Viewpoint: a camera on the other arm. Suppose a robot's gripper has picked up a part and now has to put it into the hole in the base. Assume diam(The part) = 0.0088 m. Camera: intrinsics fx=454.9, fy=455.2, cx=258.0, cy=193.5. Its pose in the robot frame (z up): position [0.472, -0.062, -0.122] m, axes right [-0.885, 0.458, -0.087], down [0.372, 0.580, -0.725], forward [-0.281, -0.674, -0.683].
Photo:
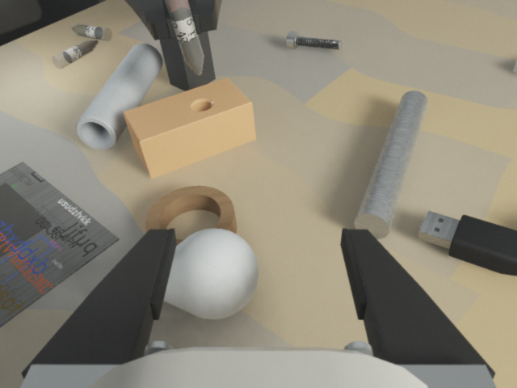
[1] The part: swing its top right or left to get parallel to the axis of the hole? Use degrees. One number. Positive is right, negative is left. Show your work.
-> Bottom at [199, 74]
30 mm back along its center line: [179, 10]
If it were straight, that would be at [186, 8]
The difference has a component of 7.5 px left
At about 2.43 px/mm, that's 7.5 / 2.43 = 3.1 mm
Its top leans asin(3.1 / 30) = 6° that way, so its bottom points right
Answer: 6
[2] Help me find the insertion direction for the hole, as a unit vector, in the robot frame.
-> [0.00, 0.00, -1.00]
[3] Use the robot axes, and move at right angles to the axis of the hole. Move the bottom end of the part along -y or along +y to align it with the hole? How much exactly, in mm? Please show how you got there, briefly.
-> Move right ≈ -1.5 mm, along [-0.96, 0.28, 0.00]
Move to the far side ≈ 0.1 mm, along [-0.28, -0.96, 0.00]
y: -1.5 × 0.28 + 0.1 × -0.96 = -0.5 mm
Answer: -y, 0.5 mm
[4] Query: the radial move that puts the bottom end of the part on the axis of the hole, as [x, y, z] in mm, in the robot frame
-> [1.4, -0.5, 0.0]
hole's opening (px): [202, 104]
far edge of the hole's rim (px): [201, 99]
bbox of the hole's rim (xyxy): [192, 99, 211, 110]
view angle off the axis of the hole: 59°
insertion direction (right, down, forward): [0.09, 0.73, 0.68]
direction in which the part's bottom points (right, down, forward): [0.19, 0.70, 0.69]
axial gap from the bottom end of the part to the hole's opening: 16.1 mm
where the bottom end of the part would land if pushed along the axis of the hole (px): [205, 104]
